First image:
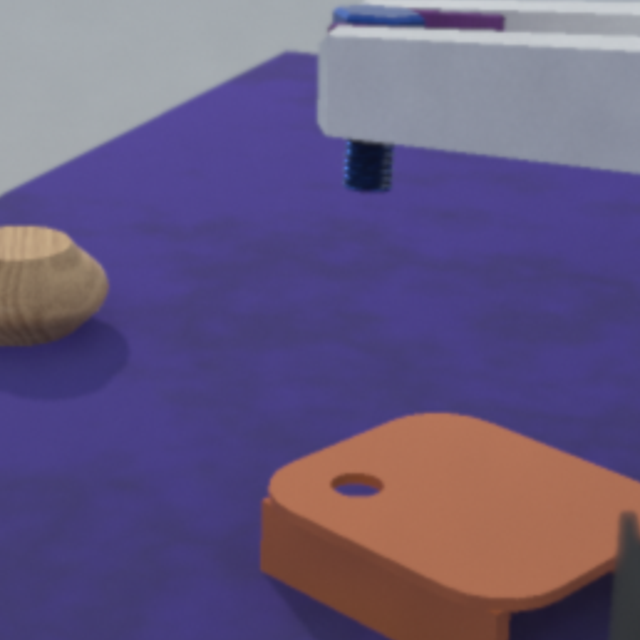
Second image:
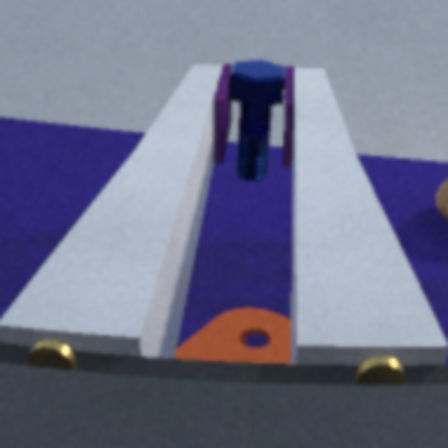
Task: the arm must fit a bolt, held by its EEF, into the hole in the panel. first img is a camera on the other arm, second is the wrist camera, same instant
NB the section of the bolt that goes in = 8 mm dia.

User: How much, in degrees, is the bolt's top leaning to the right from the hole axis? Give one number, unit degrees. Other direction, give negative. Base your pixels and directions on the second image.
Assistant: 3
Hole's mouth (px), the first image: (357, 484)
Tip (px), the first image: (367, 187)
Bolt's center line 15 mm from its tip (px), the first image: (373, 91)
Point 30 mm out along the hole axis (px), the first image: (363, 310)
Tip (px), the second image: (251, 174)
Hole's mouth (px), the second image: (254, 338)
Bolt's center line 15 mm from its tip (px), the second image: (255, 118)
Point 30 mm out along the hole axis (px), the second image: (255, 246)
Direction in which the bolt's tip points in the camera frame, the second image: [-0.08, 0.93, 0.37]
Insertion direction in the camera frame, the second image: [-0.04, 0.94, 0.35]
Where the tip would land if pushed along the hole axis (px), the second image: (249, 338)
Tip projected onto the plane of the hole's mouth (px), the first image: (355, 488)
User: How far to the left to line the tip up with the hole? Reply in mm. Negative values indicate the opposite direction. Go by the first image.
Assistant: -0.2
